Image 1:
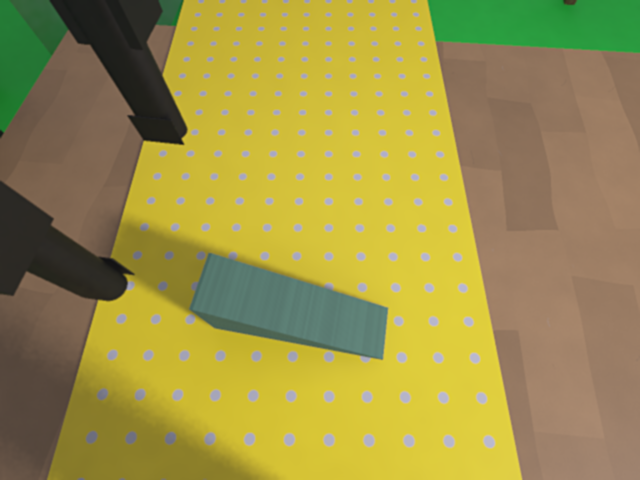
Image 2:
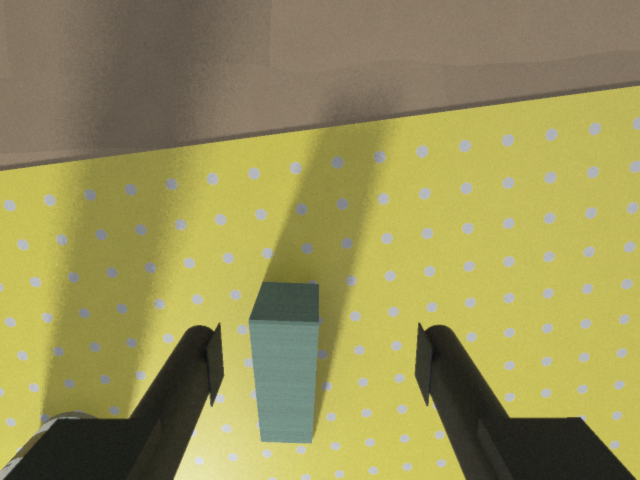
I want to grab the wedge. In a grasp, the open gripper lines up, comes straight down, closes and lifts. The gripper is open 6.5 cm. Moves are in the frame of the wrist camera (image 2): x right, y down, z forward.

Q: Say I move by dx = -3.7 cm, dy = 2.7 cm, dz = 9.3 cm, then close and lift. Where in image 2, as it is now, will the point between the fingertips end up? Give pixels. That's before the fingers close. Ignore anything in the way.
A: (254, 353)

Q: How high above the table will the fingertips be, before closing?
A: 1.7 cm

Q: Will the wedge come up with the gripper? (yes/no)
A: no

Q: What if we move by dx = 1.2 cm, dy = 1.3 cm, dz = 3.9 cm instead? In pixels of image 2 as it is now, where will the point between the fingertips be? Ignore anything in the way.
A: (346, 354)

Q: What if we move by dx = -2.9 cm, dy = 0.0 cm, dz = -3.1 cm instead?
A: (208, 381)

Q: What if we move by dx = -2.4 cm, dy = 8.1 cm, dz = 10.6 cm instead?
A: (279, 437)

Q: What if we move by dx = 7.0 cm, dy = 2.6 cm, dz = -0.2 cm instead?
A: (531, 429)
